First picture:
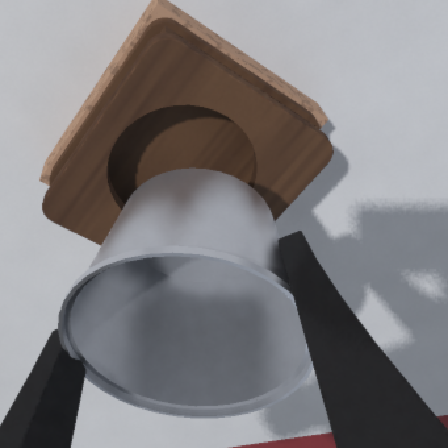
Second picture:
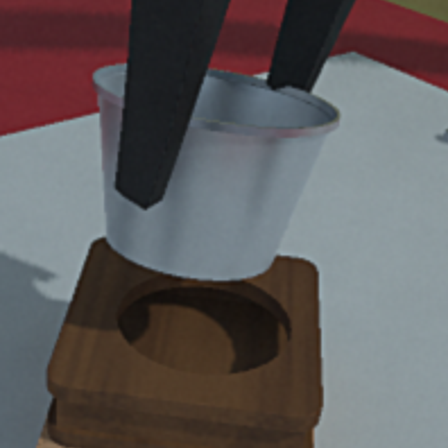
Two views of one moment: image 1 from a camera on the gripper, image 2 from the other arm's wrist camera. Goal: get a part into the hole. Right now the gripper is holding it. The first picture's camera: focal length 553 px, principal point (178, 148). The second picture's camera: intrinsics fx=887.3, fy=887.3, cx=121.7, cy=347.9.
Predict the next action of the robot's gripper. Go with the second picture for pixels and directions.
Swing the part's back end 4° to the left and 10° nearer to the camera, pivoting on its leading end. Shift the part 6 mm to the right and 4 mm nearer to the camera. Then guide it straight in.
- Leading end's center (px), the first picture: (197, 229)
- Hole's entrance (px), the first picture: (182, 173)
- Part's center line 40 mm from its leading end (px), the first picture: (185, 343)
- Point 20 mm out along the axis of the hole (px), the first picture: (186, 208)
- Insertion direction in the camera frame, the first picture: [-0.06, -0.48, 0.88]
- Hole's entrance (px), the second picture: (203, 319)
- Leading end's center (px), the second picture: (189, 244)
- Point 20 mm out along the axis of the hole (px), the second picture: (210, 258)
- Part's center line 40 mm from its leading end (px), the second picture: (216, 95)
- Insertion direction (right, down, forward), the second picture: [-0.04, 0.79, 0.61]
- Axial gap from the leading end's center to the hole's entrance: 22 mm
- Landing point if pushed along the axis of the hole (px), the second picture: (182, 309)
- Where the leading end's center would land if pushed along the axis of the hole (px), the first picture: (191, 190)
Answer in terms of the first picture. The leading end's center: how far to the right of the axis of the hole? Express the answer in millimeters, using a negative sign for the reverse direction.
2
